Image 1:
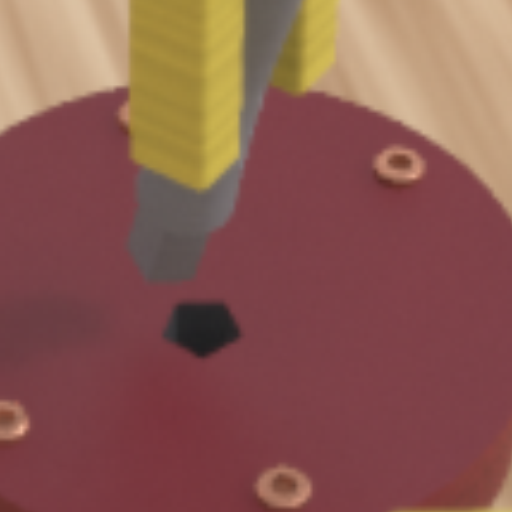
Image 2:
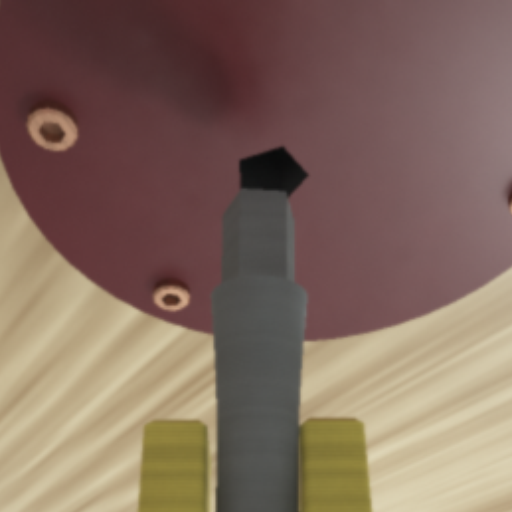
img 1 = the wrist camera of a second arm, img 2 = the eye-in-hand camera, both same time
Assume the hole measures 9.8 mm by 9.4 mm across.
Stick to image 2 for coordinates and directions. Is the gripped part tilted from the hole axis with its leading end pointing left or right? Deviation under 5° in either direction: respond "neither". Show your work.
Leading end at (259,207)
30 mm back along its center line: (257,443)
If it were straight, that would be at (266,419)
The difference has a component of 10.9 px left
At about 9.09 px/mm, that's 10.9 / 9.09 = 1.2 mm
Its rear end leans asin(1.2 / 30) = 2° that way, so its leading end points right
=> neither
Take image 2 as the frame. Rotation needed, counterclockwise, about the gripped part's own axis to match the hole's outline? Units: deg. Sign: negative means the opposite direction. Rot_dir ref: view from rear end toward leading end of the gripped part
25
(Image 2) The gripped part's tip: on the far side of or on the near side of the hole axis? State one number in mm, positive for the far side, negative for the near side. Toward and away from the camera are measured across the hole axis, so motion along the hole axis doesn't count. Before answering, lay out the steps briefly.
Image 2: leading end at (259,207), hole at (270,176)
Image 1: leading end at (163,256), hole at (201,327)
Let g be the gap along the axis, d the offset away from image 2's camera, and s the offset to the right in image 2
s ≈ -1.6 mm
In image 2 it looks 3.4 mm out along the axis: 0.67 g + 0.74 d + 0.01 s = 3.4
In image 1 it looks 8.1 mm out along the axis: 0.7 g - 0.37 d + 0.62 s = 8.1
Solving: g = 10.4 mm, d = -4.8 mm
=> -4.8
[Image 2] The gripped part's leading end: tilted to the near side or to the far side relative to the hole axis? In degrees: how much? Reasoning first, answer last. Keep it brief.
If it were straight, the gripped part would be seen about 44° from end-on
It's seen about 58° from end-on
Its rear end leans 58 - 44 = 14° to the far side, so its leading end points to the near side
=> 14° to the near side
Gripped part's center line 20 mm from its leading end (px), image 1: (200,149)
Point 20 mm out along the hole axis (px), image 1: (209,204)
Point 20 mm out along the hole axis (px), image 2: (275,294)
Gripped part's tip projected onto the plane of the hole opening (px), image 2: (258,147)
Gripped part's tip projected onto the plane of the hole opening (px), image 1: (161,319)
